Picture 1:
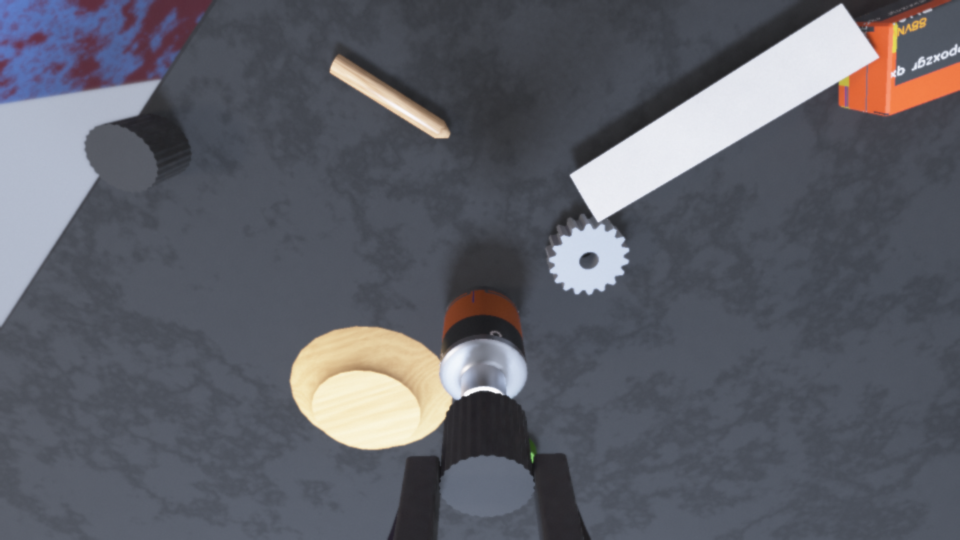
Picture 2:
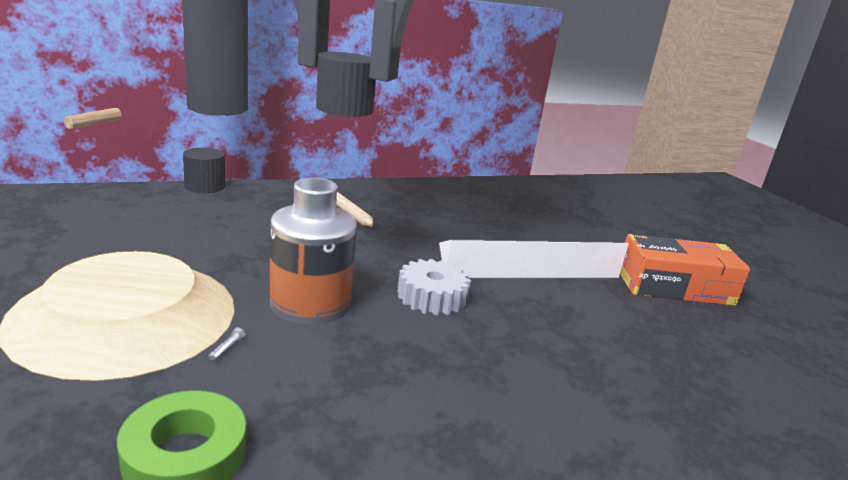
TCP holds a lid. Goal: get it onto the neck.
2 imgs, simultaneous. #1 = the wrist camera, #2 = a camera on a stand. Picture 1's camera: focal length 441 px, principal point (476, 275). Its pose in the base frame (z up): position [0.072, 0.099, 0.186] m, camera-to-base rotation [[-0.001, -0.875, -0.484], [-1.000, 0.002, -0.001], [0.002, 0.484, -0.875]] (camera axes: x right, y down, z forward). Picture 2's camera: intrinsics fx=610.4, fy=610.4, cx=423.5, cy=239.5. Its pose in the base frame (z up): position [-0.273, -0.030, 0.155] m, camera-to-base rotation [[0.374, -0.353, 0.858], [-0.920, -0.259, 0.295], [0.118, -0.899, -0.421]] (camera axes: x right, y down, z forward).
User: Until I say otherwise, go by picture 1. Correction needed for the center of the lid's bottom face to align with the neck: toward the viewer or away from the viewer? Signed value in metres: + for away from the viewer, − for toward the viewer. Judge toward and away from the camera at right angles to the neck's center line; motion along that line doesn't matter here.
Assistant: 0.0221

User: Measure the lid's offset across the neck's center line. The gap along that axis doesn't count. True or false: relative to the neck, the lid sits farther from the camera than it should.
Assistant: False
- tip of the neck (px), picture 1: (483, 404)
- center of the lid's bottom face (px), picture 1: (485, 421)
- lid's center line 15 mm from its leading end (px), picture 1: (486, 463)
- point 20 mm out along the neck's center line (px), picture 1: (484, 446)
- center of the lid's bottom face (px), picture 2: (344, 109)
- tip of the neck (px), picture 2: (316, 184)
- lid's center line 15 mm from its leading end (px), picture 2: (347, 75)
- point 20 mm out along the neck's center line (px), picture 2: (318, 140)
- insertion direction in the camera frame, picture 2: [-0.12, 0.90, 0.42]
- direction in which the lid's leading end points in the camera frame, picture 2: [-0.12, 0.90, 0.42]
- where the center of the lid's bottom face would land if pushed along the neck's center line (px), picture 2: (340, 171)
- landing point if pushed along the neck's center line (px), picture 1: (483, 360)
